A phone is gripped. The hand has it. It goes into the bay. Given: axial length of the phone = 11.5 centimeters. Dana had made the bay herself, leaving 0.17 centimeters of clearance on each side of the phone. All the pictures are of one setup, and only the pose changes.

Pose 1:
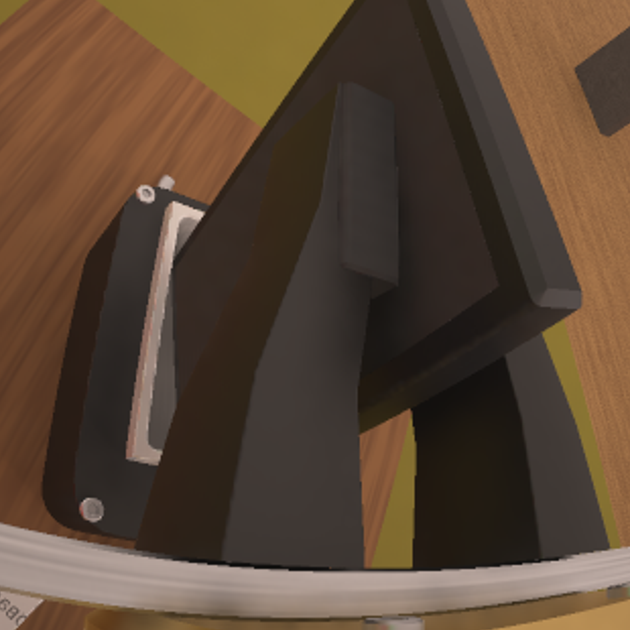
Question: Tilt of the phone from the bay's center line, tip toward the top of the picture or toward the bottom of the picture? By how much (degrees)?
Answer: 6 degrees down

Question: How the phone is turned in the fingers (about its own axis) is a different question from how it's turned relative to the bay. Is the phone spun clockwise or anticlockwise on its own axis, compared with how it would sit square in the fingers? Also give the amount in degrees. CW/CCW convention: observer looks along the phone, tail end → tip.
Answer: 7 degrees anticlockwise

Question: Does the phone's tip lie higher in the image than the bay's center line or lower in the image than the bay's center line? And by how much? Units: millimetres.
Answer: 15.7 mm lower
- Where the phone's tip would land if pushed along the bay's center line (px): [177, 382]

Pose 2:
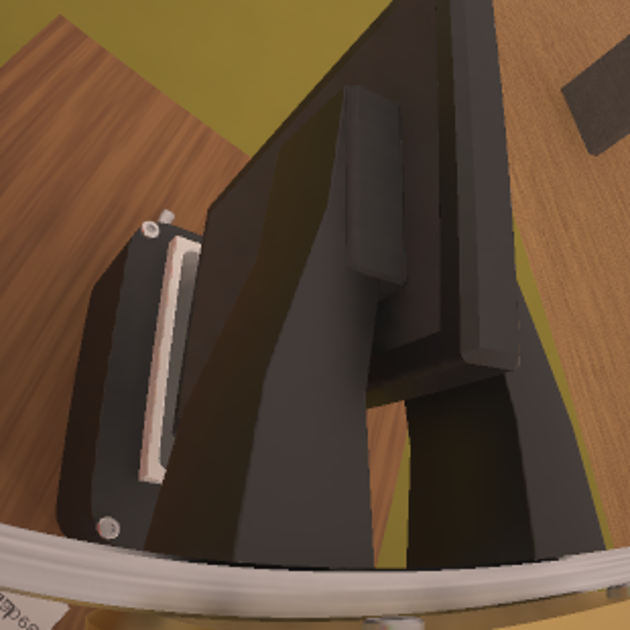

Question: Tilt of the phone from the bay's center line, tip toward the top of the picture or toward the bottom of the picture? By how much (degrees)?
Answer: 8 degrees up

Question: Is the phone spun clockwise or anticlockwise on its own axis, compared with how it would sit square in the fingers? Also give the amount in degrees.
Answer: 0 degrees

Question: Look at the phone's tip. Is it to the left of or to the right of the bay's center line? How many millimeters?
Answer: 4.5 mm left

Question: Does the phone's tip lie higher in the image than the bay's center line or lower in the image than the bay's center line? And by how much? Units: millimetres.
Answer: 4.0 mm higher
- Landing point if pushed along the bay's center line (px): [177, 338]

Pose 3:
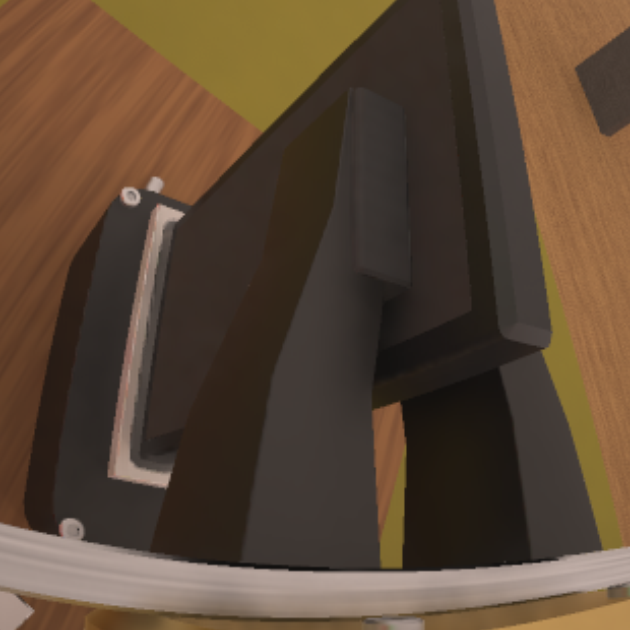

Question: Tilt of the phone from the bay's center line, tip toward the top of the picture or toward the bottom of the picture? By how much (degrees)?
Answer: 0 degrees

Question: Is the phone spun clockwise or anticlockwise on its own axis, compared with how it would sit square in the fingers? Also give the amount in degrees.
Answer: 0 degrees

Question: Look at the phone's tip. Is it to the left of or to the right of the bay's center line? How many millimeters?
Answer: 0.0 mm

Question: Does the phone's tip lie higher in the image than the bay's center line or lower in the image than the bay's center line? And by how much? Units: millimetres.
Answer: 0.0 mm
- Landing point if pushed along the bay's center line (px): [168, 338]
